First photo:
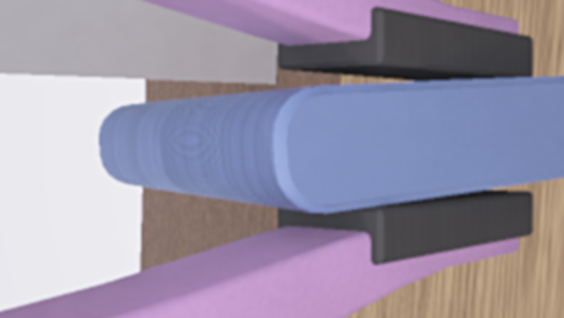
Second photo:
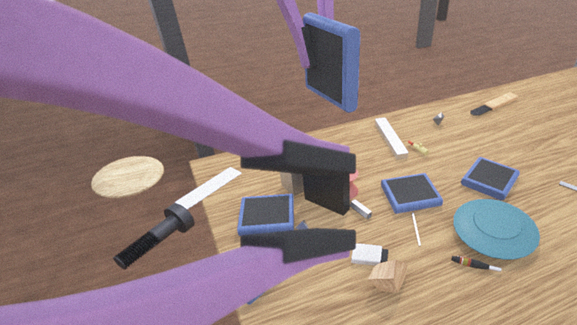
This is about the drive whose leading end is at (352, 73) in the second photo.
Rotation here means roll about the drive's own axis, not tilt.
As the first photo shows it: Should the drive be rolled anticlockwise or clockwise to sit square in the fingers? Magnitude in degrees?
4° clockwise
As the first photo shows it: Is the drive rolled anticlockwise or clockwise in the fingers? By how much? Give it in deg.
4° anticlockwise
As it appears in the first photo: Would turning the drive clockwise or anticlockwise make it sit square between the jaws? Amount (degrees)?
4° clockwise
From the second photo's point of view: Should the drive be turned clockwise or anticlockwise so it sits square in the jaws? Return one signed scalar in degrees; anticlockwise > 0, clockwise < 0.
4
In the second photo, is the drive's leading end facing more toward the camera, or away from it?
toward
